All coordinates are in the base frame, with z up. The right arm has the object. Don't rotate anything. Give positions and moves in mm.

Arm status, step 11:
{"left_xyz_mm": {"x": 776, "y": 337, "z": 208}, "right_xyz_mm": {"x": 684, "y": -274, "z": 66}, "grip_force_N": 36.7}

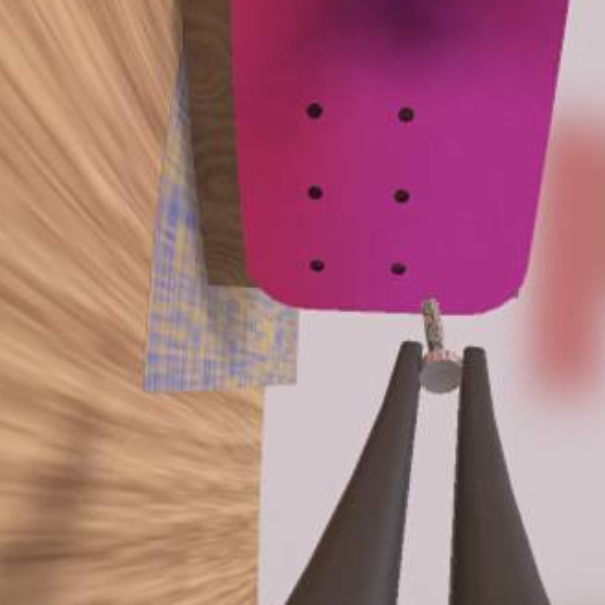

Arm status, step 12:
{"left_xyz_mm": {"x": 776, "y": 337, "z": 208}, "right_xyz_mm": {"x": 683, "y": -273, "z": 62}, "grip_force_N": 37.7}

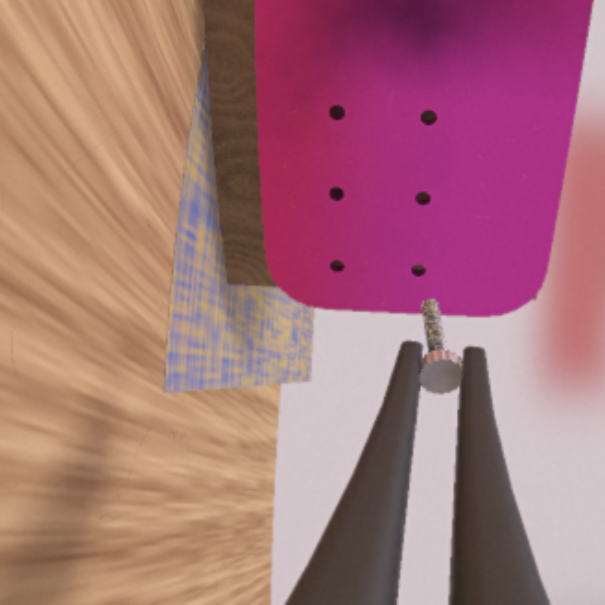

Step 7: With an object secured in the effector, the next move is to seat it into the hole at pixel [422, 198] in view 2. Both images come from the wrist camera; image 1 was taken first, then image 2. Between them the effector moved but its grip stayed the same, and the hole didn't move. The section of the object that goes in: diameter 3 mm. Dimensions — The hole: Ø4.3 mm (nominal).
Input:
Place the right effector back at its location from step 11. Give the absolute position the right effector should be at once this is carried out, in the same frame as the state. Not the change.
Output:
{"x": 684, "y": -274, "z": 66}
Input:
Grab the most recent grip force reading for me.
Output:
37.7 N
